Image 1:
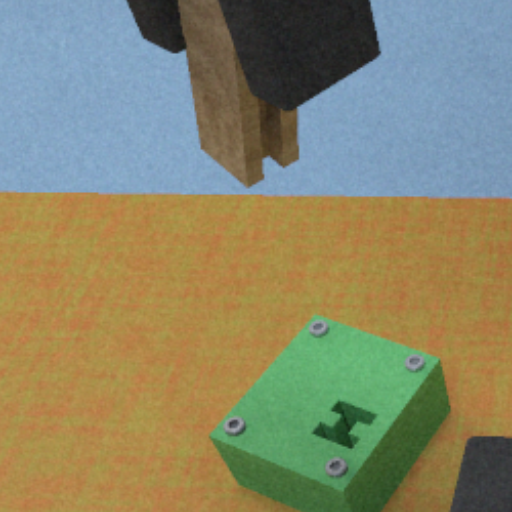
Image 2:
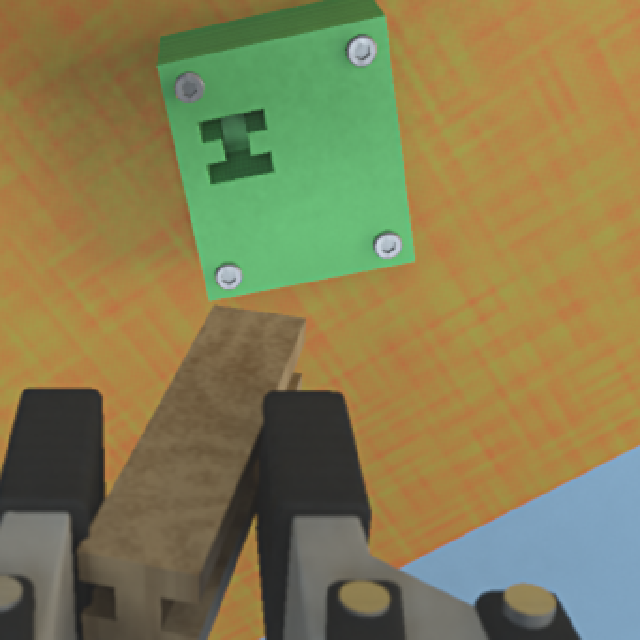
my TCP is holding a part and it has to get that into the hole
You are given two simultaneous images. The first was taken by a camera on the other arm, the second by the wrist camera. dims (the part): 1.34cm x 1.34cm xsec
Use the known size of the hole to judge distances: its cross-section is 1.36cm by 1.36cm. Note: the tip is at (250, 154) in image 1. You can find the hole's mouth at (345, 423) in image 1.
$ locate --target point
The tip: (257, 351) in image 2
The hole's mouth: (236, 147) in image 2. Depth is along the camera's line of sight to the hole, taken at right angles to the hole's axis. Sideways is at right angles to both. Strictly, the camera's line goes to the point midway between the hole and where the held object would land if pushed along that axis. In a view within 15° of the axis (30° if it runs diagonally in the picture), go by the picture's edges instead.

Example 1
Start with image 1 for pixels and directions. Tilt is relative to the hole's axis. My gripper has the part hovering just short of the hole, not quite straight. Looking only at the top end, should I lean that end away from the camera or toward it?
Away from the camera.
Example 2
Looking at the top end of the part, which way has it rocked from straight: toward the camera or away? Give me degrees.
Toward the camera, 12.3°
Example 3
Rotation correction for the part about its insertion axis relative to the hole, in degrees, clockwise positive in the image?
-12.7
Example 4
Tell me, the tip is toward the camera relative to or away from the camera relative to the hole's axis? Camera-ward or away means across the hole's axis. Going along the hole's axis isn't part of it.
Away
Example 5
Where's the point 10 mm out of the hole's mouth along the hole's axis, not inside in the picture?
(336, 401)
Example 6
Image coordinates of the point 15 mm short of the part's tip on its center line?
(245, 93)
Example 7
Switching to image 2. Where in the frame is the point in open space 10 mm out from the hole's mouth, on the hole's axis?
(237, 163)
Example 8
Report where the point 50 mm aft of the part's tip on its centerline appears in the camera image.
(152, 580)
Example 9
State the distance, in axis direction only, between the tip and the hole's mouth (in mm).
88.5 mm
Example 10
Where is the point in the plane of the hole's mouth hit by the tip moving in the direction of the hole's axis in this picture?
(237, 157)
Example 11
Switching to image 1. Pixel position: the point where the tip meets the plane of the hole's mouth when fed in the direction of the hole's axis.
(349, 418)
